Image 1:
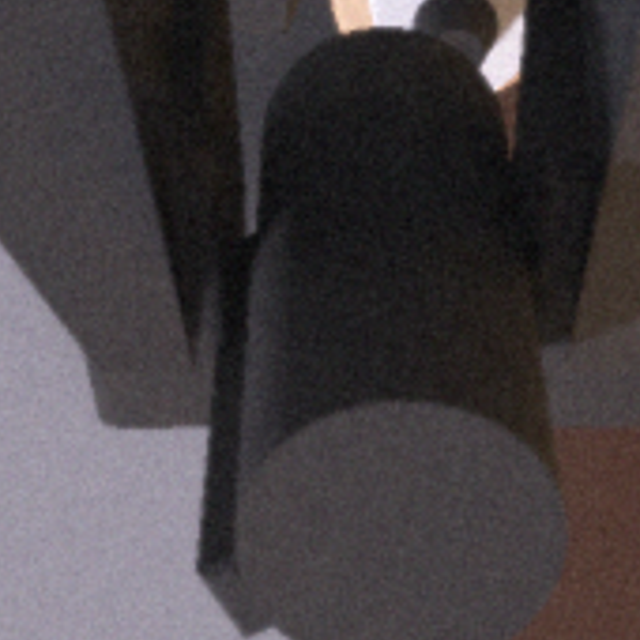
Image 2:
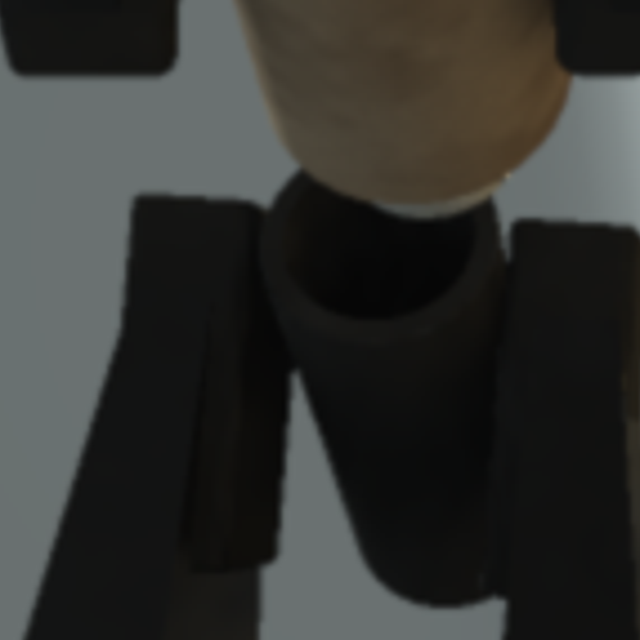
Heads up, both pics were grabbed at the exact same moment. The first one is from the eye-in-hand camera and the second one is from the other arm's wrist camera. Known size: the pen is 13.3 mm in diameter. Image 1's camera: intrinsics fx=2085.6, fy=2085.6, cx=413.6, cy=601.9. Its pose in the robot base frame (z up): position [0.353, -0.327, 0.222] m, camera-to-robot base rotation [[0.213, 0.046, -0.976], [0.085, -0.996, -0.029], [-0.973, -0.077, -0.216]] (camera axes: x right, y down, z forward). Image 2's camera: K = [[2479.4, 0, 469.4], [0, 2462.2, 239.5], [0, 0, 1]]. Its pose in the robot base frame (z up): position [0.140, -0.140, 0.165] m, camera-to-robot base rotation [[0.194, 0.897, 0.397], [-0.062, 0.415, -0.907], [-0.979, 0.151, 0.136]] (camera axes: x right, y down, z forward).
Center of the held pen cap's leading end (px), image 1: [384, 142]
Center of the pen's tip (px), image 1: [457, 55]
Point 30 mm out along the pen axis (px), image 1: [472, 254]
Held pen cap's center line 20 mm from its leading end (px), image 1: [389, 277]
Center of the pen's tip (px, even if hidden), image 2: [437, 174]
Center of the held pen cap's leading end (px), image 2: [379, 235]
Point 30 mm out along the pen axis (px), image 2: [476, 370]
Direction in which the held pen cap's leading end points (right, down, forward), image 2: [-0.10, -0.51, -0.86]
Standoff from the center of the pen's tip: 11.6 mm
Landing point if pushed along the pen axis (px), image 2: [358, 152]
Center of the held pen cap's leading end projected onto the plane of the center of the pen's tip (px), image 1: [383, 72]
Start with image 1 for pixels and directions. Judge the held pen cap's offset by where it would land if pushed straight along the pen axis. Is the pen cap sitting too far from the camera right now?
Yes
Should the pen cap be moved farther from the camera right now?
No
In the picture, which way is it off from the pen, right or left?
left
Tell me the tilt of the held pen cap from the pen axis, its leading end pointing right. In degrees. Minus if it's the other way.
-1
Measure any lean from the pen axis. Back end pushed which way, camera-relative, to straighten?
Away from the camera.
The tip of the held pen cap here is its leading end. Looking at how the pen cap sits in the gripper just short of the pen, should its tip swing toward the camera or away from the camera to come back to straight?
Its tip should swing 2° toward the camera.
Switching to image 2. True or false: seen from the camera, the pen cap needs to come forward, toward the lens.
True
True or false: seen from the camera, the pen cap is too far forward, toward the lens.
False
